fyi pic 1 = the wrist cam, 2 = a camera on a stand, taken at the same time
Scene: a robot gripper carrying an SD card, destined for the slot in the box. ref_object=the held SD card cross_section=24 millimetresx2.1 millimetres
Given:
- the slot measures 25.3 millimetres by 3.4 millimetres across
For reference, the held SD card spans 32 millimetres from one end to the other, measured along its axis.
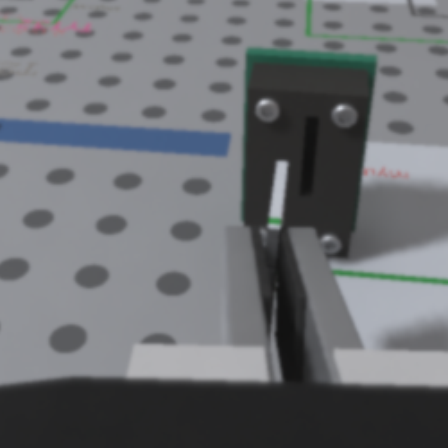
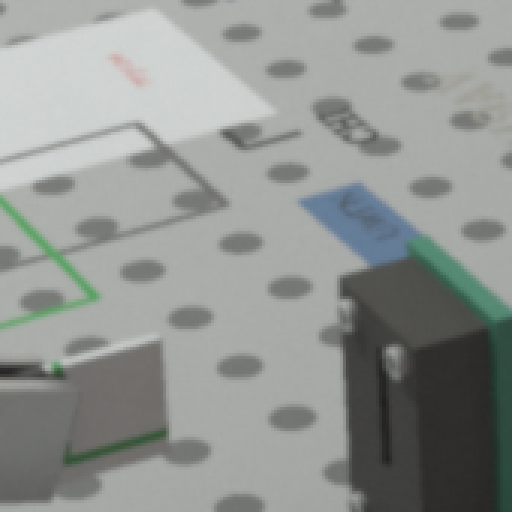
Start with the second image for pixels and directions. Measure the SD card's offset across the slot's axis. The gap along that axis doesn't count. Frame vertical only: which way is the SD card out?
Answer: Toward the top
